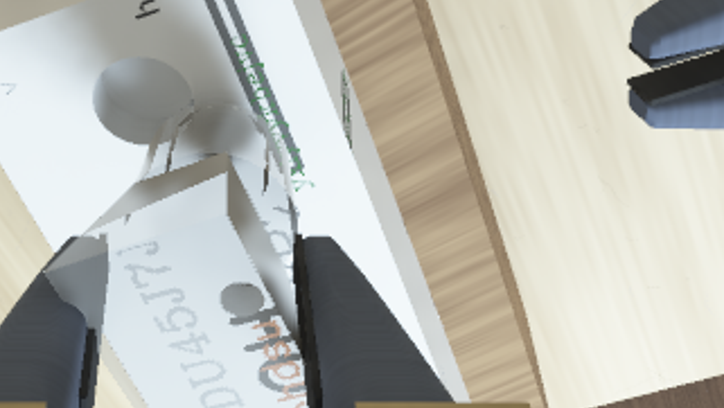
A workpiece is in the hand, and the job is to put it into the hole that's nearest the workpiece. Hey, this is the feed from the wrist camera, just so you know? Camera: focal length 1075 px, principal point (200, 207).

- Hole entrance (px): (142, 102)
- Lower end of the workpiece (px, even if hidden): (221, 135)
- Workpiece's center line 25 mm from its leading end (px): (211, 224)
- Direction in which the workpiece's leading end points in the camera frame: [0.08, -0.58, 0.81]
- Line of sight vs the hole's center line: 31°
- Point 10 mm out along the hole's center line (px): (134, 134)
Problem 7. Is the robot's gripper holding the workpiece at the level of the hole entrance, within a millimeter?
Yes
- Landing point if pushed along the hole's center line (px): (221, 134)
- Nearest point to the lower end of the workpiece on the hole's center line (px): (142, 103)
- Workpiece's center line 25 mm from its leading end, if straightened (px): (210, 225)
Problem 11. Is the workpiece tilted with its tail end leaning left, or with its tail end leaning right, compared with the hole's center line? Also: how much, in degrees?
0°
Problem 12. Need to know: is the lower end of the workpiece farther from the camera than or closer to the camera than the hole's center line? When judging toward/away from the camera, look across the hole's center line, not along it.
Farther
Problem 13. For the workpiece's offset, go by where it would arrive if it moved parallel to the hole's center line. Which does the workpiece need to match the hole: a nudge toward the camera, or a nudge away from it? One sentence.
It needs a nudge toward the camera.
